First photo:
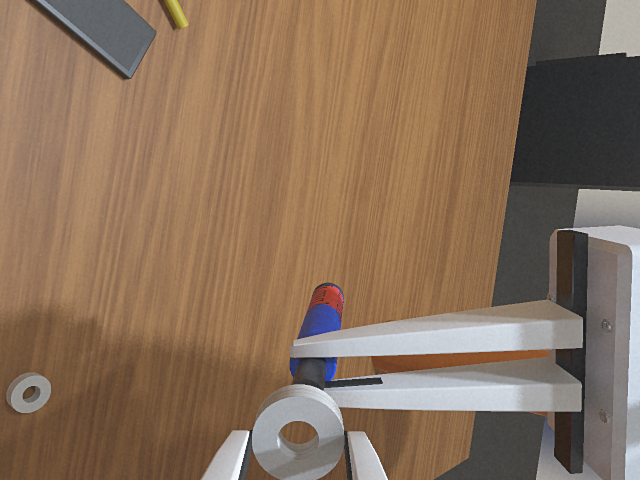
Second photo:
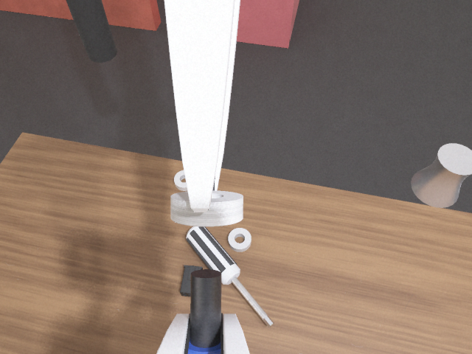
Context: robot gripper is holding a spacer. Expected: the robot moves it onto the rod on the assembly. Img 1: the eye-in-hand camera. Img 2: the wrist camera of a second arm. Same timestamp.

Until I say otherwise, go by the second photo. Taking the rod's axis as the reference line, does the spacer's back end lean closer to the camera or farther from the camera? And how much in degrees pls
5° closer
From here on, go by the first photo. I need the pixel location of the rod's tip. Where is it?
(306, 395)
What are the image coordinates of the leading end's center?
(299, 425)
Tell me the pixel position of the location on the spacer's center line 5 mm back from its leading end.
(298, 434)
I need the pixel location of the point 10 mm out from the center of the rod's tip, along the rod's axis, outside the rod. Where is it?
(302, 408)
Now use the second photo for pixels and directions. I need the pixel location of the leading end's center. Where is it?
(207, 218)
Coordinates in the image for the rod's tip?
(206, 273)
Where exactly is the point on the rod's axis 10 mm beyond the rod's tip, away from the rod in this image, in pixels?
(206, 247)
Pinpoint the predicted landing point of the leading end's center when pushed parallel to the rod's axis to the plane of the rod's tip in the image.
(206, 273)
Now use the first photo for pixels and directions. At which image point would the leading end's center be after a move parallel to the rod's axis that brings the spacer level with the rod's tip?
(306, 394)
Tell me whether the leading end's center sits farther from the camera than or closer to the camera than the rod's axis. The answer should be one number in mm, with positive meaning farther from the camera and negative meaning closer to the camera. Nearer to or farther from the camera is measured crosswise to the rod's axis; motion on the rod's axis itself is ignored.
0.0
